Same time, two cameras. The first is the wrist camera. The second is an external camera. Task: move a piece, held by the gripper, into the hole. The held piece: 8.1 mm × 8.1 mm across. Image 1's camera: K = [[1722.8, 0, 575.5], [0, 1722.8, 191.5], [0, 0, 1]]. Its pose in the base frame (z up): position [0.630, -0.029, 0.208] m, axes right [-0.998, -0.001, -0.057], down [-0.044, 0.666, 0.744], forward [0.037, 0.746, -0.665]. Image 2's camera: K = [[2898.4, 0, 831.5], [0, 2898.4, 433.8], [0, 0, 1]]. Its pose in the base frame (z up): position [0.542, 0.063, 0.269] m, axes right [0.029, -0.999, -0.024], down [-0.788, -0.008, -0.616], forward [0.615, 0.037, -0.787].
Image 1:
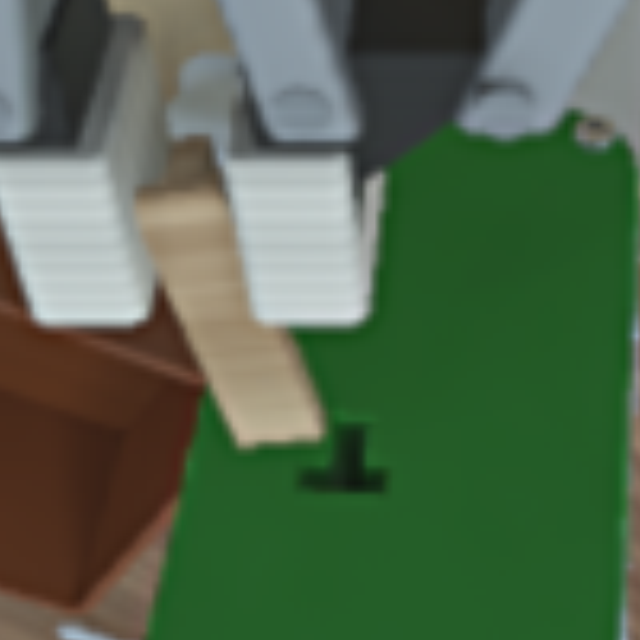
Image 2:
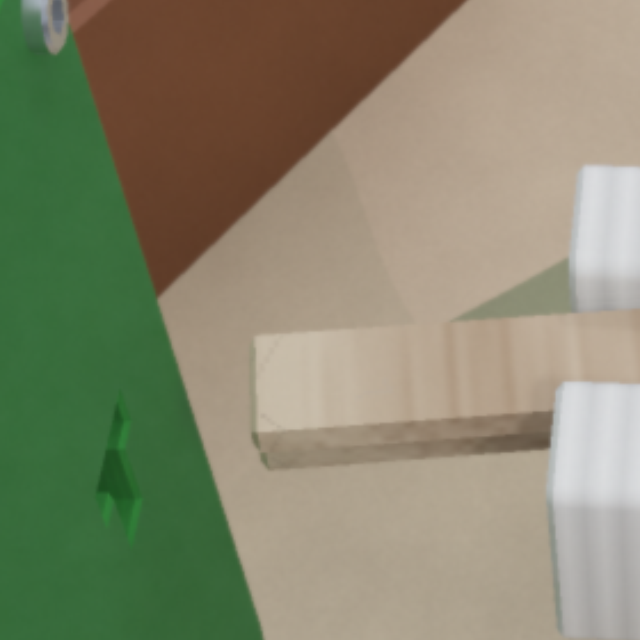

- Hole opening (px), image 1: [347, 452]
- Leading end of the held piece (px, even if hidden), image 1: [287, 411]
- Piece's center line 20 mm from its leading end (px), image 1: [225, 268]
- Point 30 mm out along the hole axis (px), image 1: [311, 263]
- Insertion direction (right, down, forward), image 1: [0.00, 0.67, 0.75]
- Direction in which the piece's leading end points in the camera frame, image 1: [0.16, 0.72, 0.68]
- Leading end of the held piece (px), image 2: [255, 418]
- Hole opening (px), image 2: [122, 483]
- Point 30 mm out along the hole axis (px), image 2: [564, 485]
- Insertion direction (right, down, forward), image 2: [-1.00, 0.00, 0.03]
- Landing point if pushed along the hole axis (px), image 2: [131, 418]
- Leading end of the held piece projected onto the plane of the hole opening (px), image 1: [297, 459]
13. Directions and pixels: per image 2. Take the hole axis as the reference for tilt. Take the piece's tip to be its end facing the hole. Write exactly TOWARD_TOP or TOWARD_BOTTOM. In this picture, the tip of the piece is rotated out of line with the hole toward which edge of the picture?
TOWARD_BOTTOM
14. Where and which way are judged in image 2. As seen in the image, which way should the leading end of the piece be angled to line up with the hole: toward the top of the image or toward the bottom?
top
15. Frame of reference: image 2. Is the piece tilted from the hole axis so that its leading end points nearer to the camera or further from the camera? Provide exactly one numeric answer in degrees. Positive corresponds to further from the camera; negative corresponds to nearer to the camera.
-9
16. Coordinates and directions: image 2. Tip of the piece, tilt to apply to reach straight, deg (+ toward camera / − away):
-9°
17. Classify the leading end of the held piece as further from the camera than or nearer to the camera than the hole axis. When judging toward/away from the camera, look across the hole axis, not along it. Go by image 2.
Further
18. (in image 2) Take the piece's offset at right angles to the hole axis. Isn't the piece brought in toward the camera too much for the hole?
No
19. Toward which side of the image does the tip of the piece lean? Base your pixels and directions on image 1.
Right
